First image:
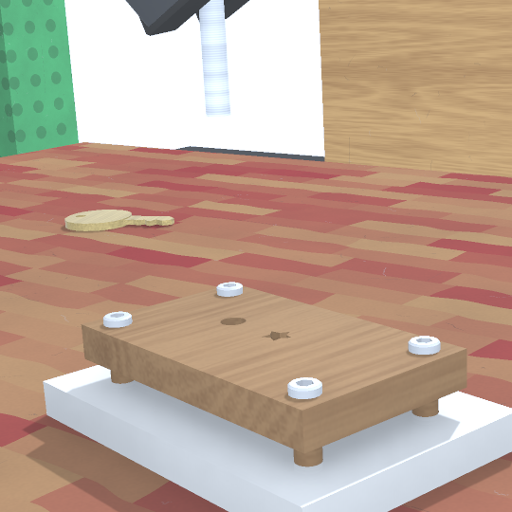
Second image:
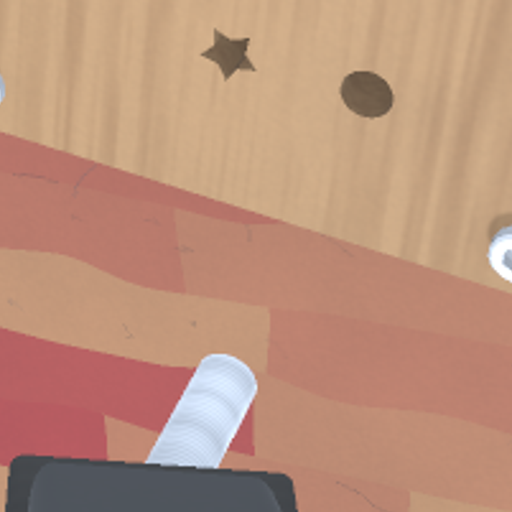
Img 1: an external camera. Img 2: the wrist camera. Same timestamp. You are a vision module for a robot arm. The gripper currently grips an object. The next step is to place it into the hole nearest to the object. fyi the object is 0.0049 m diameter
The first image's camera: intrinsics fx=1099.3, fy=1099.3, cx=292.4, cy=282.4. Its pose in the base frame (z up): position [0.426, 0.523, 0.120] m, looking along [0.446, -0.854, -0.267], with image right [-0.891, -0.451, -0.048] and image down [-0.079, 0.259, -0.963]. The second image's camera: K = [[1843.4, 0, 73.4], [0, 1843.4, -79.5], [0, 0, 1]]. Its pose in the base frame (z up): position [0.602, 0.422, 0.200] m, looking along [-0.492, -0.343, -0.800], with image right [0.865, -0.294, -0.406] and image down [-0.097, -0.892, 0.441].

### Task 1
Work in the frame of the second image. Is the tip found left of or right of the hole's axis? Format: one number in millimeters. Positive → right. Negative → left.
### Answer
0.9
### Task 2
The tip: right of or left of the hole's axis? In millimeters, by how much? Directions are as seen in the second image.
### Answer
Right, 0.9 mm
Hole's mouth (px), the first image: (233, 321)
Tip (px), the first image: (218, 115)
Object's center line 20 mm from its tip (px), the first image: (211, 9)
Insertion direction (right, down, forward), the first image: [0.05, 0.96, 0.27]
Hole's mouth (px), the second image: (366, 94)
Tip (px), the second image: (227, 378)
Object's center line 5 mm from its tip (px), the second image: (205, 420)
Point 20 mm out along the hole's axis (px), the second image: (303, 211)
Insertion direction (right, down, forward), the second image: [0.41, -0.44, 0.80]
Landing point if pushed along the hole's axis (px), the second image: (375, 100)
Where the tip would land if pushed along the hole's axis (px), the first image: (231, 320)
